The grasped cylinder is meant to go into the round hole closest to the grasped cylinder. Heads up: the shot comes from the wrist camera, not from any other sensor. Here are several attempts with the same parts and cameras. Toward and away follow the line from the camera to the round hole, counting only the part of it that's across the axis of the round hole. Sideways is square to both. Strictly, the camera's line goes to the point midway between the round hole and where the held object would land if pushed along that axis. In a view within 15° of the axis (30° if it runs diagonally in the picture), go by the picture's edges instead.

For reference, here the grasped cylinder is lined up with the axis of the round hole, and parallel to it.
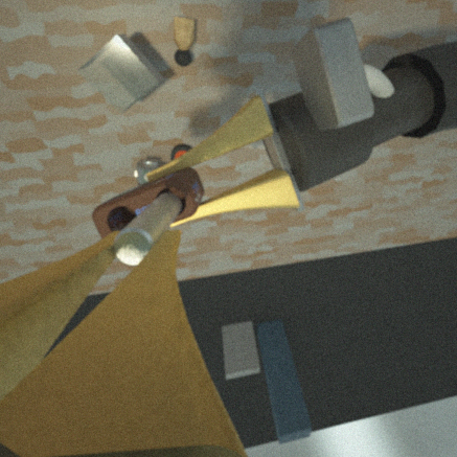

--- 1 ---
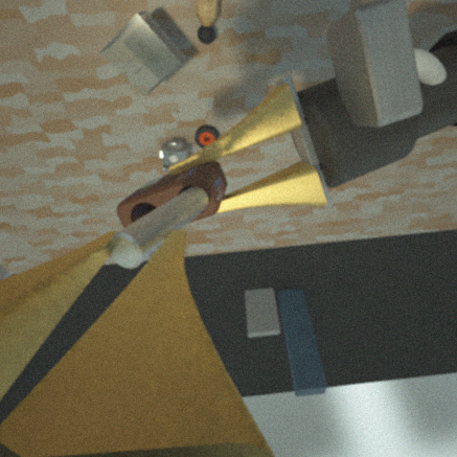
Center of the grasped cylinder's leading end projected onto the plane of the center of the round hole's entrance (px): (198, 196)

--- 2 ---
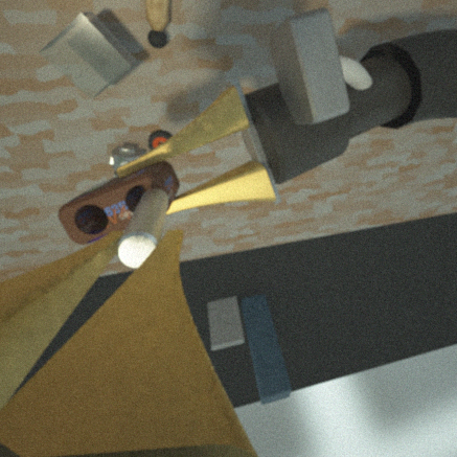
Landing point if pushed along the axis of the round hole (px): (156, 198)

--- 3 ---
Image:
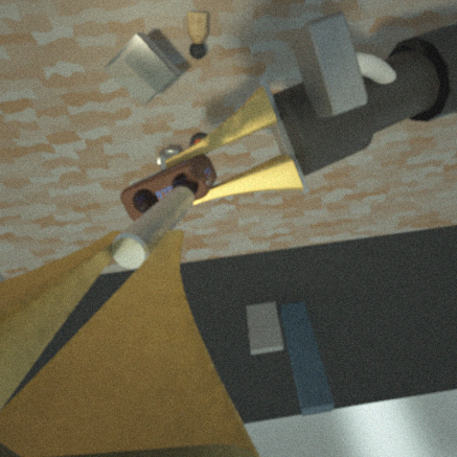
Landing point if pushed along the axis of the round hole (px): (193, 185)

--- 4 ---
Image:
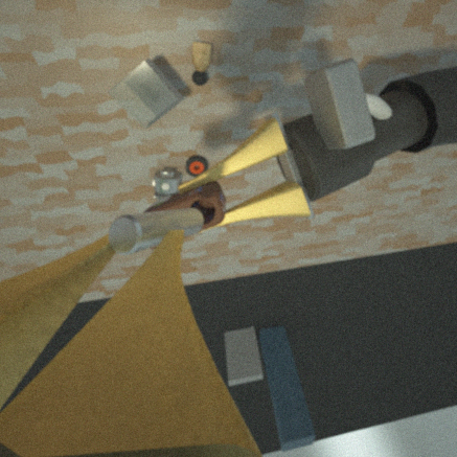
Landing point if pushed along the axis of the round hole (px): (198, 206)

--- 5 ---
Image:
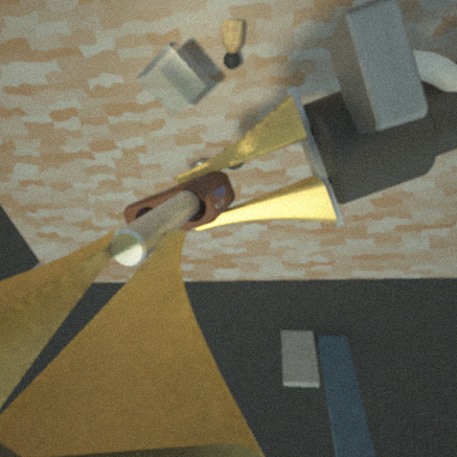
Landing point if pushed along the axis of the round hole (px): (190, 201)

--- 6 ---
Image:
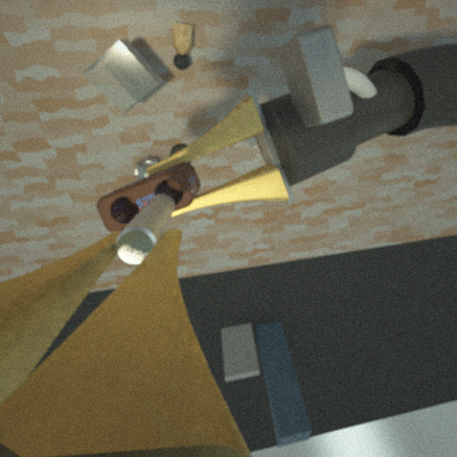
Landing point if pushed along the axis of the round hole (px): (169, 197)
